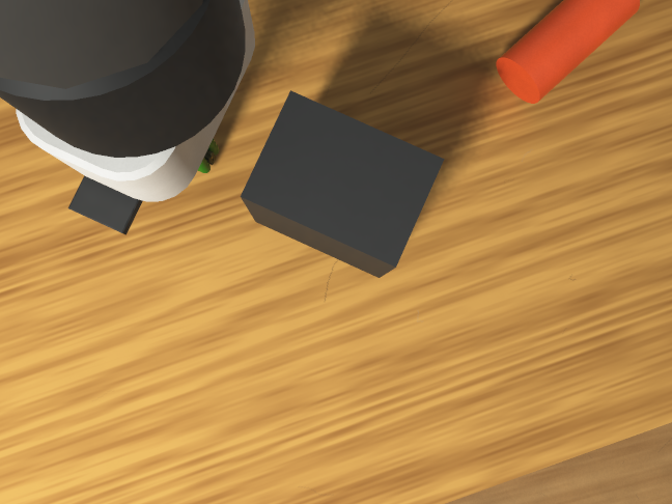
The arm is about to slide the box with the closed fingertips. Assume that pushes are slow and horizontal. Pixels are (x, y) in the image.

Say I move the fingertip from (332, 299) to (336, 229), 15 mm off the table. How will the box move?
It slides along with almost no turn.
